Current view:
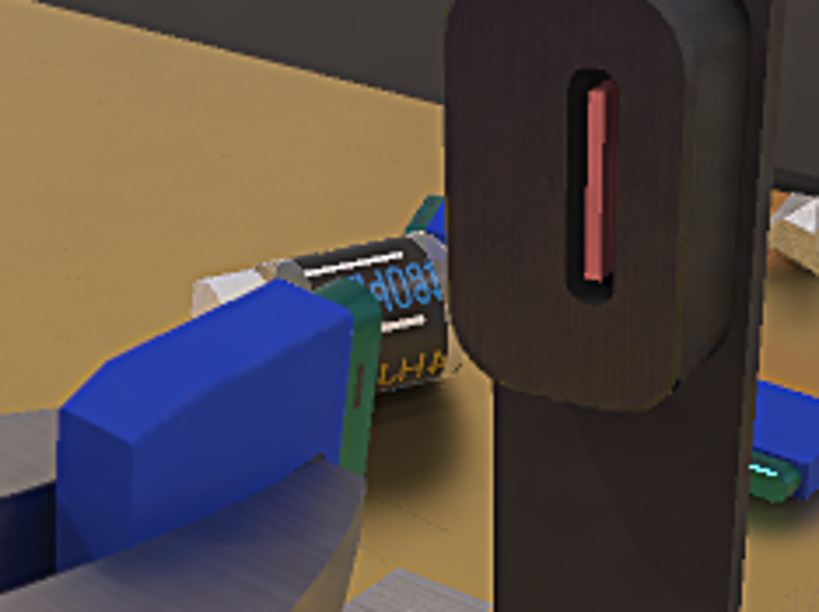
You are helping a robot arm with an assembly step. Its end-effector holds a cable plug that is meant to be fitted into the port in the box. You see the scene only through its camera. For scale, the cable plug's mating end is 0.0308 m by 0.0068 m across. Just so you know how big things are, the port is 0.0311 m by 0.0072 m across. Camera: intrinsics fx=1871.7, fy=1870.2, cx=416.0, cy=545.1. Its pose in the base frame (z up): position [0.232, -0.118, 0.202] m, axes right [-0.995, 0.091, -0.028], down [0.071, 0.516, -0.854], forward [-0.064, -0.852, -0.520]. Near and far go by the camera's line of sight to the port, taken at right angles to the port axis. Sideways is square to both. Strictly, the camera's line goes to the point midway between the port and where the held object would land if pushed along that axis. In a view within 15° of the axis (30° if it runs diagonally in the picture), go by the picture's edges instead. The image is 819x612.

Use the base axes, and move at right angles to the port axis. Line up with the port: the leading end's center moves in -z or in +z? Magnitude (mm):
0 mm

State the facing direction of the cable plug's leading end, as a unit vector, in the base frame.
[-0.65, -0.76, -0.03]

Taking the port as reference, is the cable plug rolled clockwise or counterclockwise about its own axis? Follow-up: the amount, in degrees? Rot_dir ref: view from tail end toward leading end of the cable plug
Clockwise, 9°

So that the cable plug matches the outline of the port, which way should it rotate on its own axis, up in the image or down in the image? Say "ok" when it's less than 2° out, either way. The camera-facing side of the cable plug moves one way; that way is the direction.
Up

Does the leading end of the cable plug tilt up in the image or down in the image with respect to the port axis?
Down

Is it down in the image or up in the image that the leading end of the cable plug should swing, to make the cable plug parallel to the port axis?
Up

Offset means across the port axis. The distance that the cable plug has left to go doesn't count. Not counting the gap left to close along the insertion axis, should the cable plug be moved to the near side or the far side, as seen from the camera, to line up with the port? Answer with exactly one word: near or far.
far

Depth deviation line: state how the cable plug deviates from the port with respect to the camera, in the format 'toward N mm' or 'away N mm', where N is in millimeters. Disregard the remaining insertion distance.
toward 6 mm

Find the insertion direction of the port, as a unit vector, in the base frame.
[-0.61, -0.79, 0.00]
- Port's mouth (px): (591, 190)
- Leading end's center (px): (342, 421)
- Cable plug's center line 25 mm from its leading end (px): (170, 524)
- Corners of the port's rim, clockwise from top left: (567, 64), (620, 72), (613, 309), (564, 298)
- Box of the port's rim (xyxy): [564, 64, 620, 309]
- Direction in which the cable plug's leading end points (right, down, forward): [0.58, -0.41, 0.70]
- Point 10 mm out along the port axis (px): (553, 216)
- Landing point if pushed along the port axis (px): (648, 200)
